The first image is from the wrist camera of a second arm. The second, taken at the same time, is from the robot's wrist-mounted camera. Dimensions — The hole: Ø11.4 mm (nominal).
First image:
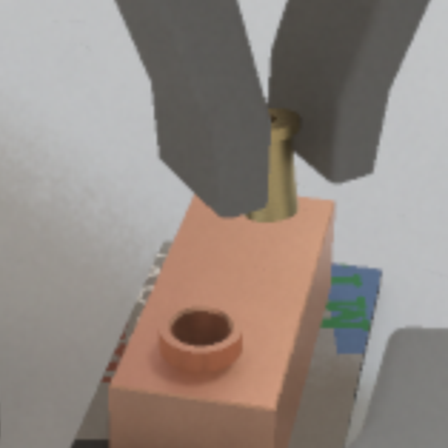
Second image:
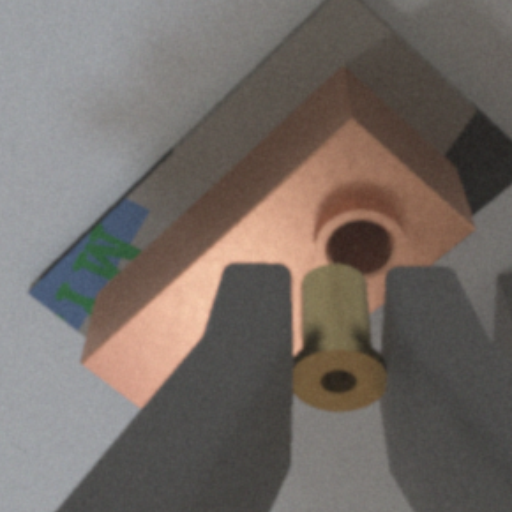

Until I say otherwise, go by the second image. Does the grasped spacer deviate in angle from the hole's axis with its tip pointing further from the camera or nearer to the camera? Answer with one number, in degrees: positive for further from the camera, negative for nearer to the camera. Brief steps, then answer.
Tip at [333, 287]
10 mm back along its center line: [336, 339]
If it were straight, that would be at [337, 327]
The difference has a component of 13.1 px further from the camera
At about 5.9 px/mm, that's 13.1 / 5.9 = 2.2 mm
Its rear end leans asin(2.2 / 10) = 13° that way, so its tip points nearer to the camera
Final answer: -13
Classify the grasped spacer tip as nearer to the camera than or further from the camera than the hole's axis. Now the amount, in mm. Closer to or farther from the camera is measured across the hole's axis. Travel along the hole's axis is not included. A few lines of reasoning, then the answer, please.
The second image: tip at [333, 287], hole at [360, 250]
The first image: tip at [271, 212], hole at [201, 326]
Let g be the gap along the axis, d the offset away from the second image's camera, and s the offset to the right in the second image
s ≈ -4.9 mm
In the second image it looks 4.9 mm out along the axis: 0.53 g + 0.85 d + 0.02 s = 4.9
In the first image it looks 20.3 mm out along the axis: 0.8 g + 0.47 d - 0.38 s = 20.3
Solving: g = 30.9 mm, d = -13.4 mm
Final answer: Nearer, 13.4 mm
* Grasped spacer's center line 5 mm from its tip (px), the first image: [268, 185]
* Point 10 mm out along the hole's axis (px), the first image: [201, 283]
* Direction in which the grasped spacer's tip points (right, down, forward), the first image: [0.08, 0.94, 0.33]
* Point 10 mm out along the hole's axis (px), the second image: [365, 281]
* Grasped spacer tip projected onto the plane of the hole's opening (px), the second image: [324, 186]
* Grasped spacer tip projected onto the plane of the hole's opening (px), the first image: [265, 349]
